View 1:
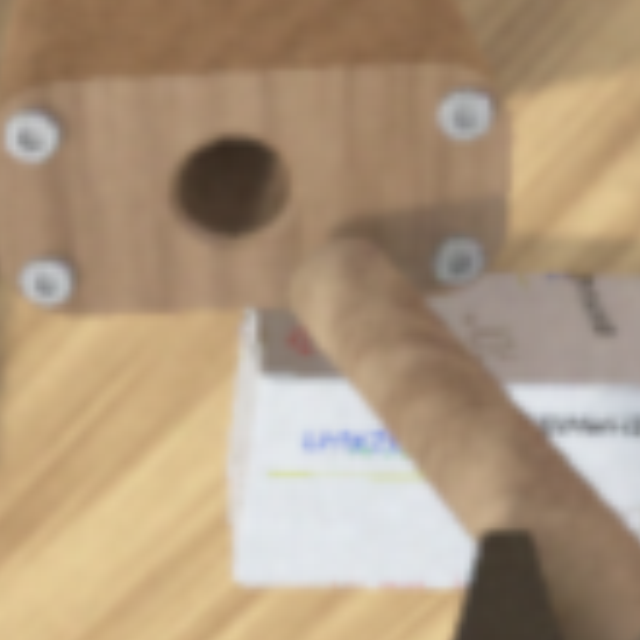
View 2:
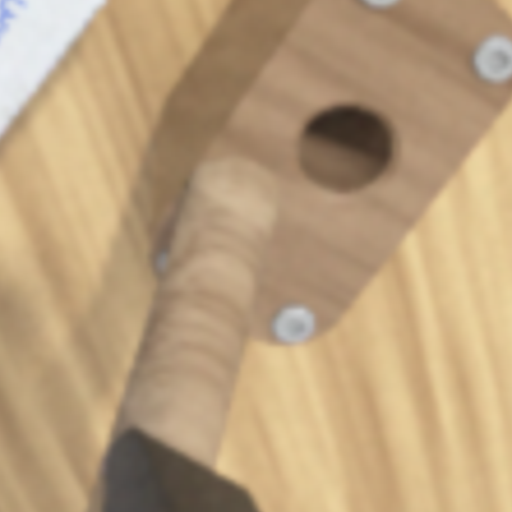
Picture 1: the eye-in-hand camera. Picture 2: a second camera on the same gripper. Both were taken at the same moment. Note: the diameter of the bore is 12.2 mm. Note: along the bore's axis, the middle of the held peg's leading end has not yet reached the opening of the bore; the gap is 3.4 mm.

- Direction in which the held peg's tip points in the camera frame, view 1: [-0.34, -0.43, 0.84]
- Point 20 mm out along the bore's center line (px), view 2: (365, 229)
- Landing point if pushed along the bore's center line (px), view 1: (334, 266)
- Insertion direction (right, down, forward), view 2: [0.01, -0.44, 0.90]
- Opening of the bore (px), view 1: (235, 192)
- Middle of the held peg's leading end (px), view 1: (337, 283)
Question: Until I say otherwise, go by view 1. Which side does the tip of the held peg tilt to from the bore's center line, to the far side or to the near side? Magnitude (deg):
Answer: 4° to the near side
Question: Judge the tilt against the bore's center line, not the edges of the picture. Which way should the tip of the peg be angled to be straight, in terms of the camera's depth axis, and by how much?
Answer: Away from the camera, 4°
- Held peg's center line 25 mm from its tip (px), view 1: (451, 417)
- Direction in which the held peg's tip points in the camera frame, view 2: [0.22, -0.66, 0.72]
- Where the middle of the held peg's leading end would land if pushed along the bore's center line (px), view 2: (234, 179)
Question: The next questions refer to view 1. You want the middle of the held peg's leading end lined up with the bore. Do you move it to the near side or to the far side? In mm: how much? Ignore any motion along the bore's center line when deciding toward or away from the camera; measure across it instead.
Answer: 11 mm to the near side
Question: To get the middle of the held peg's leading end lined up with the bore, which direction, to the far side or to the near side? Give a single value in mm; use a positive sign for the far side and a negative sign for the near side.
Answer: -11
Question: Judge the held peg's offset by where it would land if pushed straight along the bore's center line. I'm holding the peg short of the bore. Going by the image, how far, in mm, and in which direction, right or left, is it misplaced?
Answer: 9 mm, right
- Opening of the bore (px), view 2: (345, 153)
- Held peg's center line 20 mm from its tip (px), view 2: (202, 311)
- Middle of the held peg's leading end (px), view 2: (235, 191)
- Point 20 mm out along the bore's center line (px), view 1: (245, 295)
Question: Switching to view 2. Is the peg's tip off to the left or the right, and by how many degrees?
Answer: The right, 15°
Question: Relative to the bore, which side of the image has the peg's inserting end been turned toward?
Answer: Right
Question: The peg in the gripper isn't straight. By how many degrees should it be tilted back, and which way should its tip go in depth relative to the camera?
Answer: 14°, tip away from the camera
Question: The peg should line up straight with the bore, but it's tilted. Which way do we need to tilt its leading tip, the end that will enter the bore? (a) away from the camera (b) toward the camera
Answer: a
